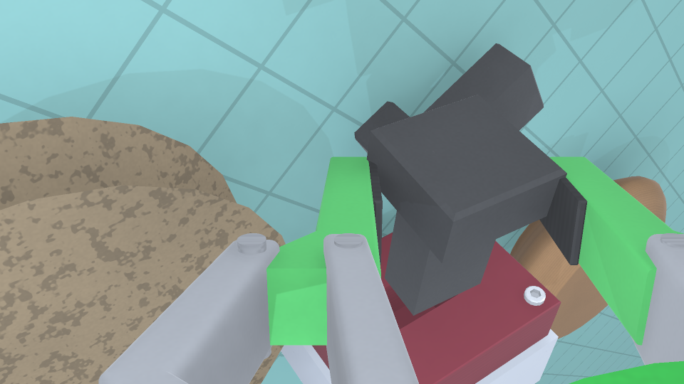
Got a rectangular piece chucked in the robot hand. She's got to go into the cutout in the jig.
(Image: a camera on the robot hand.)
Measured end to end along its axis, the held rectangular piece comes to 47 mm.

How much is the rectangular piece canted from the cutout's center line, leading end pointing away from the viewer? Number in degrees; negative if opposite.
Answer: -2
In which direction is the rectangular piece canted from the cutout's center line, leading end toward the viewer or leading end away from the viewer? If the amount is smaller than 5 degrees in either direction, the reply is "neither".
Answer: neither
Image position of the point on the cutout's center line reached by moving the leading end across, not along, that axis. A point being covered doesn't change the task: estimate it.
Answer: (420, 251)
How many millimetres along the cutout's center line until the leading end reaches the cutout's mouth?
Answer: 20.6 mm
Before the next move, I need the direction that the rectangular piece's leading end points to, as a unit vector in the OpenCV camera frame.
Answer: [-0.07, 0.70, 0.71]
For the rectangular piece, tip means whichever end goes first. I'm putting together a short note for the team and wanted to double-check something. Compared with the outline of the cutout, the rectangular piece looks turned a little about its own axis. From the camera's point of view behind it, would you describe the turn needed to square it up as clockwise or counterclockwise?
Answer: Counterclockwise
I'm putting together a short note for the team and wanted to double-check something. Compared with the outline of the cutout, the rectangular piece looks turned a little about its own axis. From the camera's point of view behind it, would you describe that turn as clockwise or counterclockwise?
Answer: Clockwise
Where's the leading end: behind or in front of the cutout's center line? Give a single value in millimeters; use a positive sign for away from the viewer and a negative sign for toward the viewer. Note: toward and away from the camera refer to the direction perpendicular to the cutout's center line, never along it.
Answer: -9.6
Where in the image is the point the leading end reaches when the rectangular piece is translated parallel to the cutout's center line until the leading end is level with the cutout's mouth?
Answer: (425, 325)
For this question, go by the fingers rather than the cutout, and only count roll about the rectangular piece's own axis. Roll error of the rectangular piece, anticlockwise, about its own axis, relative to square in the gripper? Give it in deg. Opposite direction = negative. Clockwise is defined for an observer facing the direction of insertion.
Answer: 30
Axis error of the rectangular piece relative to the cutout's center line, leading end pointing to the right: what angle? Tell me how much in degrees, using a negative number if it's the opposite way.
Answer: -4
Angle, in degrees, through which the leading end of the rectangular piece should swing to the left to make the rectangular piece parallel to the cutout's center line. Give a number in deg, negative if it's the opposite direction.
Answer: -4
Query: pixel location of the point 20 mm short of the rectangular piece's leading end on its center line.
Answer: (445, 231)
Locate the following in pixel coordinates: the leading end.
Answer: (432, 282)
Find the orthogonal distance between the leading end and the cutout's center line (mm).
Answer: 10.5
